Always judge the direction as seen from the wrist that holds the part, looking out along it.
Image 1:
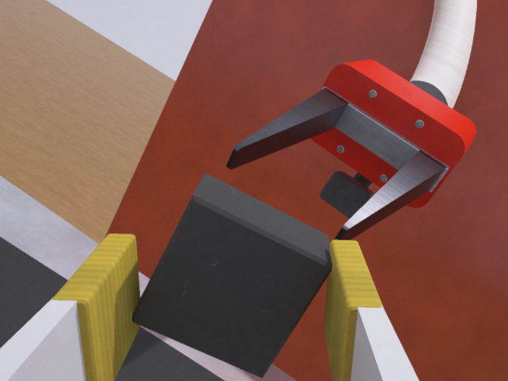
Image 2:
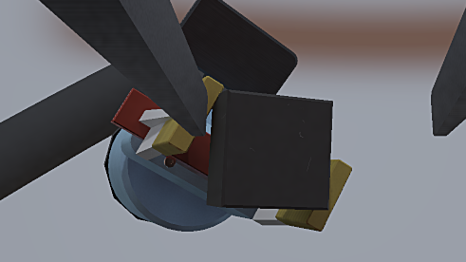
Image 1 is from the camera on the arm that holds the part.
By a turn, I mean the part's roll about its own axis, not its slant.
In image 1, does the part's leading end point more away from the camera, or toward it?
away
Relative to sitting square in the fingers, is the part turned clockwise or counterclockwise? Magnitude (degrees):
clockwise, 27 degrees
